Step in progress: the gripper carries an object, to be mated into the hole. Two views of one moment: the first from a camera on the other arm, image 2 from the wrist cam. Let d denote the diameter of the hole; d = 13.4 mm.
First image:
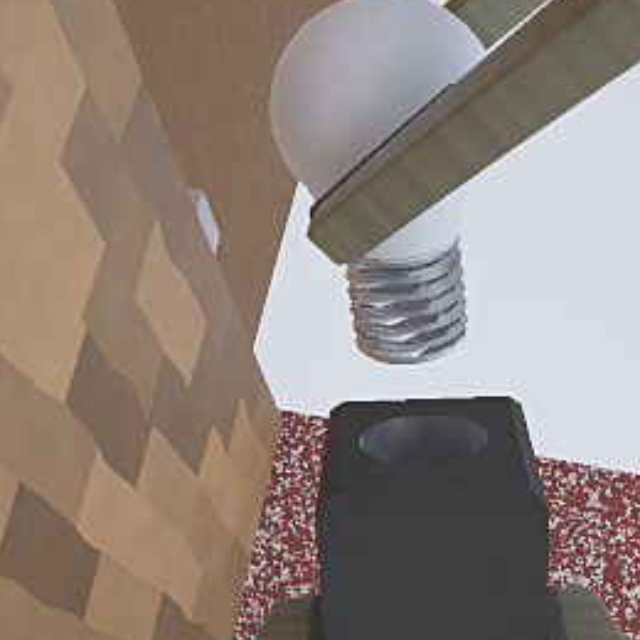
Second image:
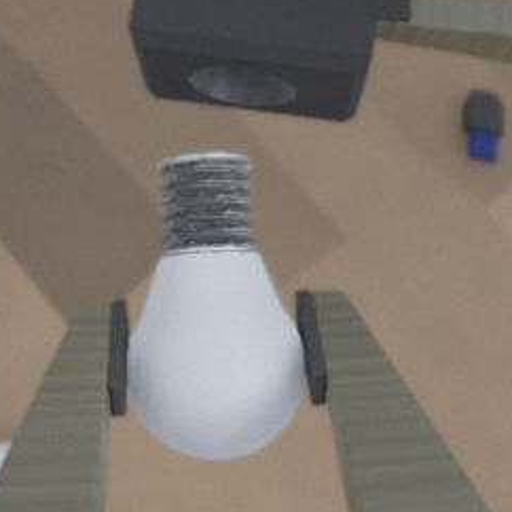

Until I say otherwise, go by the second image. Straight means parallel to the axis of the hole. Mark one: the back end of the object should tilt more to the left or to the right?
left

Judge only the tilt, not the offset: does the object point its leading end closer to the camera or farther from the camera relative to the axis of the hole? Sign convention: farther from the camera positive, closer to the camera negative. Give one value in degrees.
-4

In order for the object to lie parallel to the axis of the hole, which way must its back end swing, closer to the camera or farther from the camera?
closer

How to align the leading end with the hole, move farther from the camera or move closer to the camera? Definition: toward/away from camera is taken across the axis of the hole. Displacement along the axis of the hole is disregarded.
closer

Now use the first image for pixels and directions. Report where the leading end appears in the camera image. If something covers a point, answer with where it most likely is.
(412, 338)

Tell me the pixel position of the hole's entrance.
(423, 438)

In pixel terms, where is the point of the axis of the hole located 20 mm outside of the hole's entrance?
(417, 250)

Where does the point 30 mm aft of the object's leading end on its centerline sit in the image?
(378, 59)

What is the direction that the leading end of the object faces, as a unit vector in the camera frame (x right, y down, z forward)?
[0.08, 0.80, 0.60]

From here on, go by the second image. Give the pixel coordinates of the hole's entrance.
(243, 87)

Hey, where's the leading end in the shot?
(204, 161)

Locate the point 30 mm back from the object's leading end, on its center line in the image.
(218, 407)

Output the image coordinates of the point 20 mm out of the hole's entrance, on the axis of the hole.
(219, 243)

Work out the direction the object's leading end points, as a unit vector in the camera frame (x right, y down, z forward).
[-0.06, -0.99, 0.16]

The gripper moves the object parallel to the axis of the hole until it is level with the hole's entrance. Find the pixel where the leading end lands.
(216, 85)

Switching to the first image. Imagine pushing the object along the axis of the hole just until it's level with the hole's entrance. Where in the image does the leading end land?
(415, 426)
